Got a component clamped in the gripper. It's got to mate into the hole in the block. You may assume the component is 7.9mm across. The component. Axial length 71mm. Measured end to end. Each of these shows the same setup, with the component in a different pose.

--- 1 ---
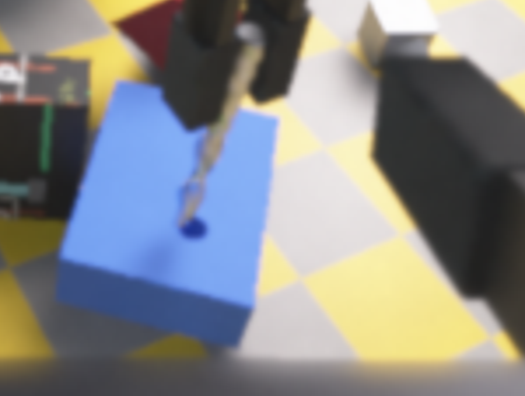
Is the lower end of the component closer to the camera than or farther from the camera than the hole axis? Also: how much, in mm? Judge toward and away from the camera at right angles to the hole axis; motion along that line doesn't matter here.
closer, 3 mm
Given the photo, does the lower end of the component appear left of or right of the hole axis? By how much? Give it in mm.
left, 4 mm
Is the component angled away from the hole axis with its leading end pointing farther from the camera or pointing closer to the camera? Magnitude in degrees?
closer, 4 deg
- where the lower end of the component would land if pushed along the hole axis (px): (177, 231)
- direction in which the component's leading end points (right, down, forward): [-0.15, 0.73, 0.67]

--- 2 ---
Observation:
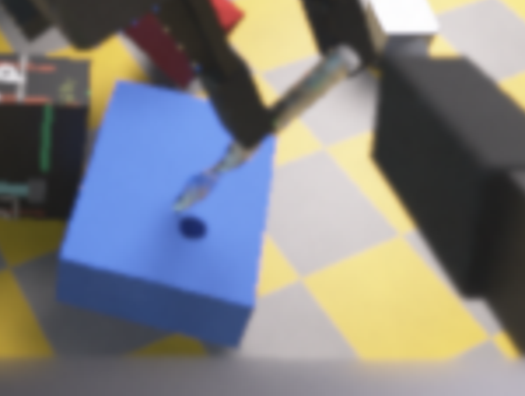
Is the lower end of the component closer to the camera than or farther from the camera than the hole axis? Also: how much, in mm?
farther, 6 mm
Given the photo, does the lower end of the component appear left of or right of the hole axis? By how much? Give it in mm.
left, 6 mm
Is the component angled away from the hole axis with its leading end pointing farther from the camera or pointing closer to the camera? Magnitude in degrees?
closer, 11 deg
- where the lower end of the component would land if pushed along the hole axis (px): (177, 207)
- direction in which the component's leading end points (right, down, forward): [-0.54, 0.61, 0.57]
